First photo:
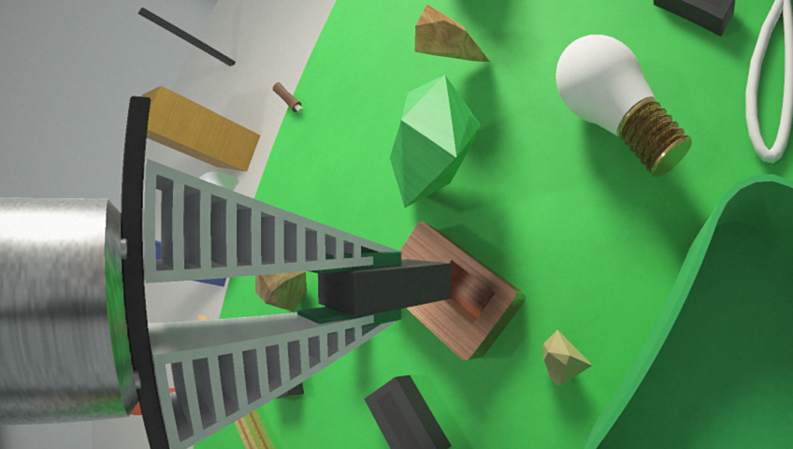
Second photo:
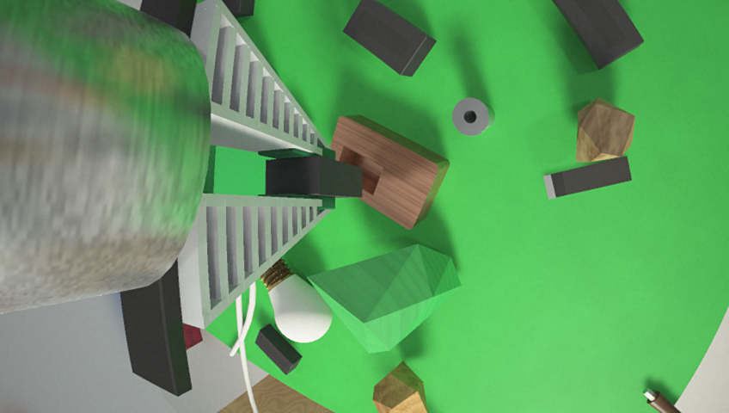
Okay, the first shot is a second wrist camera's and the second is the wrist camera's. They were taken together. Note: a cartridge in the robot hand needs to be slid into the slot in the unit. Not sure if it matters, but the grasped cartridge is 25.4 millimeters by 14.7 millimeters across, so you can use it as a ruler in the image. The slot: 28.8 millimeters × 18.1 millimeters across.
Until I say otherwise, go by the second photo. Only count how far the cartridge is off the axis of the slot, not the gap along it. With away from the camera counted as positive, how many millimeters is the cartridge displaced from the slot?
-3.9 mm
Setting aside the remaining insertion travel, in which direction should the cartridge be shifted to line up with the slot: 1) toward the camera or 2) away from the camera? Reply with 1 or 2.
2
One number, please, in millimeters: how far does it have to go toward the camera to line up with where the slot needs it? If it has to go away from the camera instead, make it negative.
-3.9 mm
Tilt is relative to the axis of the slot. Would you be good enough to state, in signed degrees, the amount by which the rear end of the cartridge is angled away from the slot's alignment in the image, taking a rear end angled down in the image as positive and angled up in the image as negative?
-11°
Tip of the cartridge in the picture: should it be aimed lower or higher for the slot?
higher
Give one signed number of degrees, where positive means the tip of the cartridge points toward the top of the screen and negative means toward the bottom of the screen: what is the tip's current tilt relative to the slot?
-11
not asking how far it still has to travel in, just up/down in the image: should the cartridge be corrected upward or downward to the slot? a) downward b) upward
b
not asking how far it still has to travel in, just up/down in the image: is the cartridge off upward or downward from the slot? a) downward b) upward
a
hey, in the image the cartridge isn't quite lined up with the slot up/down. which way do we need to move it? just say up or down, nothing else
up
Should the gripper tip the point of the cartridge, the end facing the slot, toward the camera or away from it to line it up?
Toward the camera
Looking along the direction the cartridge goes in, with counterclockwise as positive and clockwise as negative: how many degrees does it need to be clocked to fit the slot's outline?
-29°
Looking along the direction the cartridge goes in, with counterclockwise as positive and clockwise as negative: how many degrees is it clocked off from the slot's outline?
29°
